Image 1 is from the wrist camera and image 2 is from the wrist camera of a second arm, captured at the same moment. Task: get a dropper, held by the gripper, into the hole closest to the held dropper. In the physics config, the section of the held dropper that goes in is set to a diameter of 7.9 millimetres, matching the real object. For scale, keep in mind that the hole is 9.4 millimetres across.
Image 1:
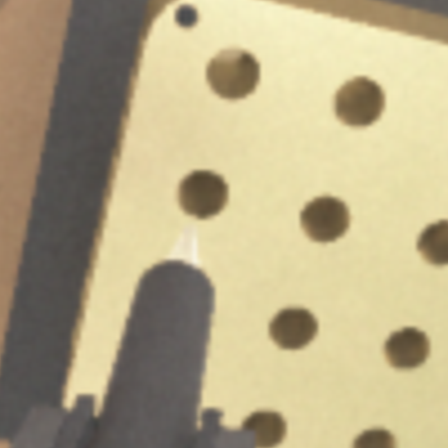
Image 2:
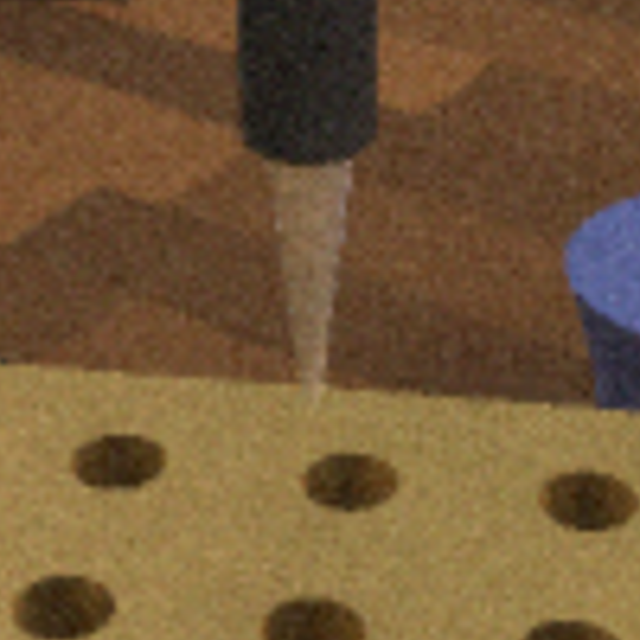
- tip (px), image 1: (190, 229)
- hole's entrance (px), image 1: (202, 194)
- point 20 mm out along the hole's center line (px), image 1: (207, 239)
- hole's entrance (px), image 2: (349, 481)
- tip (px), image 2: (311, 402)
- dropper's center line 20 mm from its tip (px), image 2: (309, 204)
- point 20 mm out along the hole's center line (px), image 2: (348, 301)
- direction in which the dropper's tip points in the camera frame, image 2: [0.03, 0.85, 0.53]
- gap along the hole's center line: 7.5 mm
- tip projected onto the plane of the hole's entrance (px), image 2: (312, 468)
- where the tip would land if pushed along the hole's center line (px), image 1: (188, 212)
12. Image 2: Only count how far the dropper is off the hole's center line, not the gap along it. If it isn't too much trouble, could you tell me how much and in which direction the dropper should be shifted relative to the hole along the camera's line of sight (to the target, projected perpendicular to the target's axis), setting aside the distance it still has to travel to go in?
2.2 mm toward the camera
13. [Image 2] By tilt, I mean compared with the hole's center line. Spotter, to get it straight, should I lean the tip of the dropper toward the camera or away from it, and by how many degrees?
Away from the camera, 6°
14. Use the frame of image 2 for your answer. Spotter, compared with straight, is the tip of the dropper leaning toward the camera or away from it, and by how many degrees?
Toward the camera, 6°
